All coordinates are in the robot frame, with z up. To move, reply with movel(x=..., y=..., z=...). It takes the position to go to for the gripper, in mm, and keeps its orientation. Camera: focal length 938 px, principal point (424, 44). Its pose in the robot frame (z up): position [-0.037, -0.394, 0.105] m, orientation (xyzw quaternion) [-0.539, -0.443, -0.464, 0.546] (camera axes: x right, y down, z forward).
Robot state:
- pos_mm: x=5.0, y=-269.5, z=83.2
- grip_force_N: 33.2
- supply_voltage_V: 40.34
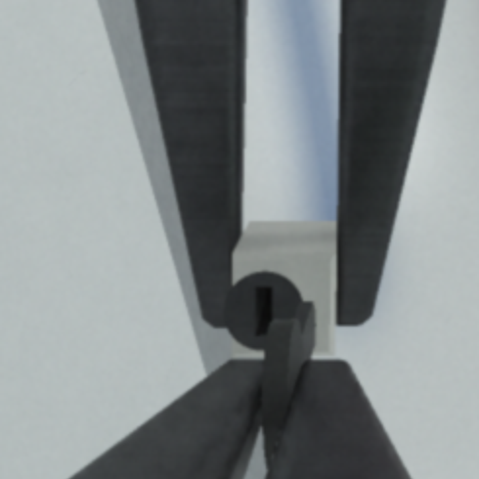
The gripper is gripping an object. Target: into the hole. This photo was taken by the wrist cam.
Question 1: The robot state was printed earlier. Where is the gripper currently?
x=5.0, y=-269.5, z=83.2
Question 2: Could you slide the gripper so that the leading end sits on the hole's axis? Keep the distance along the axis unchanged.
movel(x=3.9, y=-270.0, z=75.5)
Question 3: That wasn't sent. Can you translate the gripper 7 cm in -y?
movel(x=5.0, y=-339.5, z=83.2)
